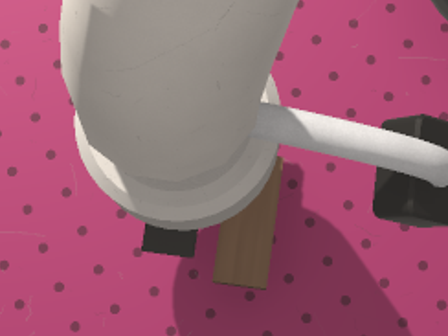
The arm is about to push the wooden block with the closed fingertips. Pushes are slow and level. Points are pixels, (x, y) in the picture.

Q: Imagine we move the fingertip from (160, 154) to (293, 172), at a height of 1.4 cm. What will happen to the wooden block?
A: It slides, and turns clockwise by about 50° (seen from above).
